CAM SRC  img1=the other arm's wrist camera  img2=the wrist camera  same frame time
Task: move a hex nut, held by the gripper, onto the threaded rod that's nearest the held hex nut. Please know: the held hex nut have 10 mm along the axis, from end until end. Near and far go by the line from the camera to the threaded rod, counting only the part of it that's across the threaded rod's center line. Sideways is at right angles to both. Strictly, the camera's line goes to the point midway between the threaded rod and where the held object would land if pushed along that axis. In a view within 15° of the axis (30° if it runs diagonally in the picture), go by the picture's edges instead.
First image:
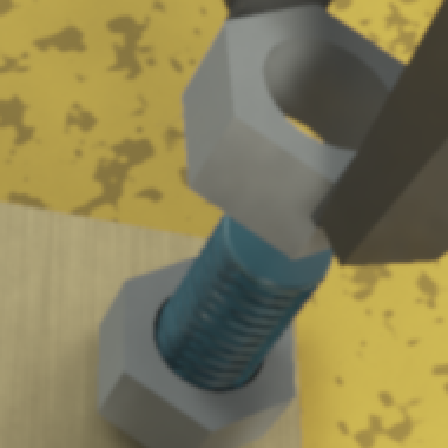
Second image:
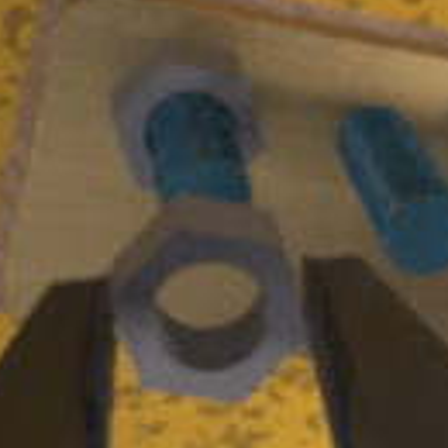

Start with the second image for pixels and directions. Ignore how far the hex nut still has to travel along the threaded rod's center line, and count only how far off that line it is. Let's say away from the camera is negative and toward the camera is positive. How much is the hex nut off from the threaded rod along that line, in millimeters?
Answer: -3.7 mm
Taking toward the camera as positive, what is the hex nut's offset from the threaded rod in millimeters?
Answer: -3.7 mm
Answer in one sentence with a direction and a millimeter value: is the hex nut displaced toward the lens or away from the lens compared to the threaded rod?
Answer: It is displaced 3.7 mm away from the lens.
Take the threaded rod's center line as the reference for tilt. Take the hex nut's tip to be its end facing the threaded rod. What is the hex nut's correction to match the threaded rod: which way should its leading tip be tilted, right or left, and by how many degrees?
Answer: Left, 3 degrees
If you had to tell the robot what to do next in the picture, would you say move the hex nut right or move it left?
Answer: I'd say move it right.
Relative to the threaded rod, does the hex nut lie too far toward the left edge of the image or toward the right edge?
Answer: It lies too far toward the left edge.
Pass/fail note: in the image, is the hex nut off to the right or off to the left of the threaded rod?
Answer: Off to the left
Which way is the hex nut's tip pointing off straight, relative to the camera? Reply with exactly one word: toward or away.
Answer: away
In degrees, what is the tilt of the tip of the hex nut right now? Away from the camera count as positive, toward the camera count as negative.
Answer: +6°
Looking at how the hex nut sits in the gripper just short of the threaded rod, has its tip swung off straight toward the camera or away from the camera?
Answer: Its tip has swung 6° away from the camera.
